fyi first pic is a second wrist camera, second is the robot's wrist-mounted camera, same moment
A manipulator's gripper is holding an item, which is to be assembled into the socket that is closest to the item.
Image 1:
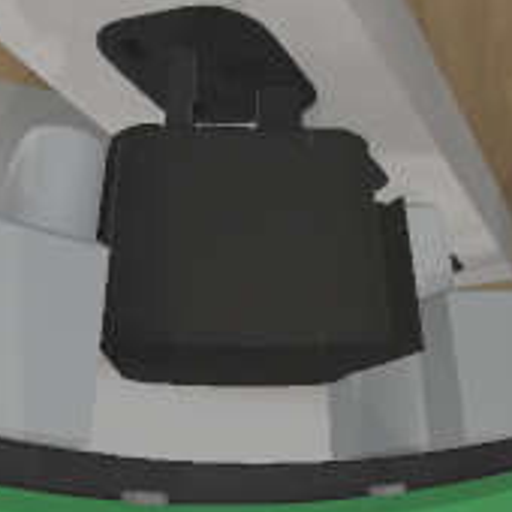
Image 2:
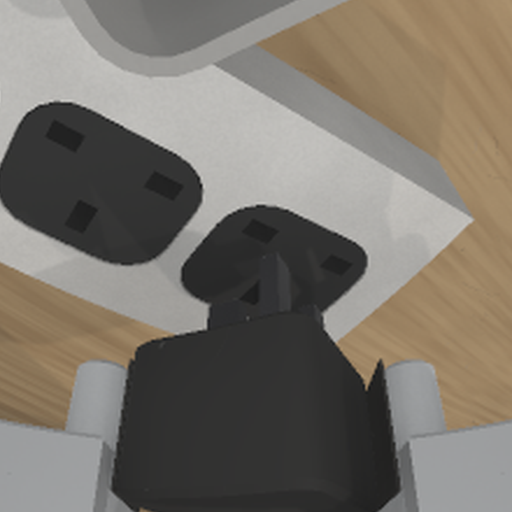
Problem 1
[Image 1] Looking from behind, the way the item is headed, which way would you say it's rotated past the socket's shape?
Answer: Clockwise.
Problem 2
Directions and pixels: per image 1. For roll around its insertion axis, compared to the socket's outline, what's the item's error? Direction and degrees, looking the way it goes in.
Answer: Clockwise 30°
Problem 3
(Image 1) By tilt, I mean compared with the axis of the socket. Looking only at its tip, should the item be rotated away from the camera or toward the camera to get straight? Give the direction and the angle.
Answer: Toward the camera, 4°
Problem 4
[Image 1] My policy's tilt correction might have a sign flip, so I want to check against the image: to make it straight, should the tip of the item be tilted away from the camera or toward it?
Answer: The tip should be tilted toward the camera.
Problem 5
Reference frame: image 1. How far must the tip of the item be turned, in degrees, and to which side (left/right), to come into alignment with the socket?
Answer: 7 degrees, right
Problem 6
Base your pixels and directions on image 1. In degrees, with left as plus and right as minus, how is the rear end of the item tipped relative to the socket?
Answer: -7°
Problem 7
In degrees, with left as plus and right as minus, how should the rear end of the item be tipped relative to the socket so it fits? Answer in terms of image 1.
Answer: +7°
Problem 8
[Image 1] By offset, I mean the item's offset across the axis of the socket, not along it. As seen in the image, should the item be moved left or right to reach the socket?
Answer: Left
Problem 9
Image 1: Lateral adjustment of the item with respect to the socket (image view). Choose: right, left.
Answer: Left
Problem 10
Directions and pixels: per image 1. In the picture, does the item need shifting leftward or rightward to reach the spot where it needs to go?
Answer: It needs shifting leftward.
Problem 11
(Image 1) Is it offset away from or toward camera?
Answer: Toward
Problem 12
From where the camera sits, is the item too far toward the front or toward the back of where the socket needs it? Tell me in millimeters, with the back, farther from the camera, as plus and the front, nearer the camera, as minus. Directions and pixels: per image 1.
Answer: -2 mm
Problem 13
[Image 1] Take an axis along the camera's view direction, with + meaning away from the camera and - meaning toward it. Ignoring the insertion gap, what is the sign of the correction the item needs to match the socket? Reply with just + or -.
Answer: +
